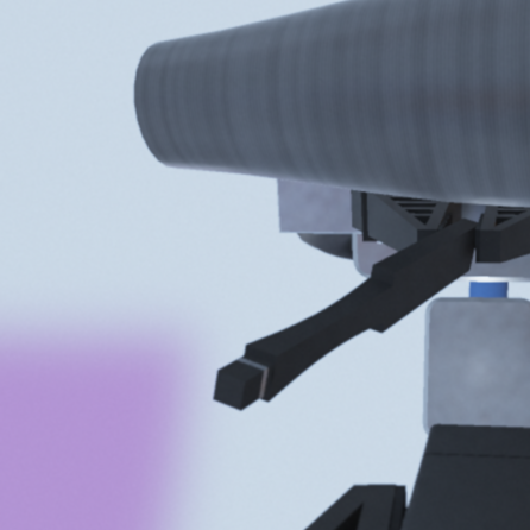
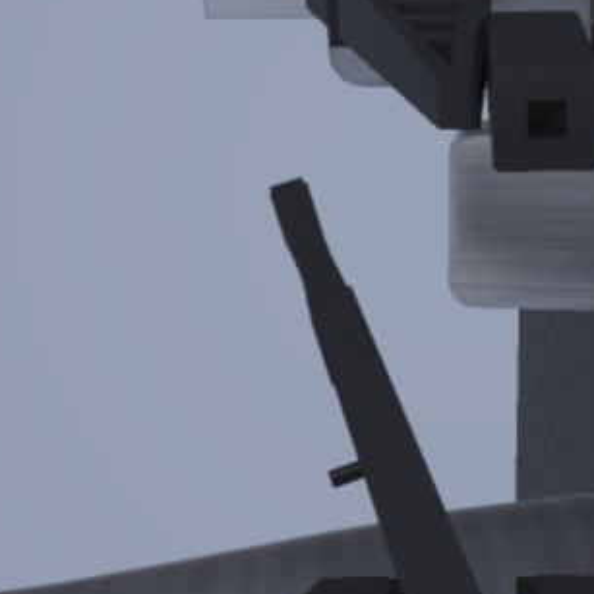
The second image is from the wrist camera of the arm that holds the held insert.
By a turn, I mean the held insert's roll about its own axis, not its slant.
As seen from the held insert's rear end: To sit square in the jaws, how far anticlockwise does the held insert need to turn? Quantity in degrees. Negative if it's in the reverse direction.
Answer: -14
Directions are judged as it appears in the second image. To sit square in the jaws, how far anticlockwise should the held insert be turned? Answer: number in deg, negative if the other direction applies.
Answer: -14
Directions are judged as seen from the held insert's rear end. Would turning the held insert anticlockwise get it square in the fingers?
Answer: no
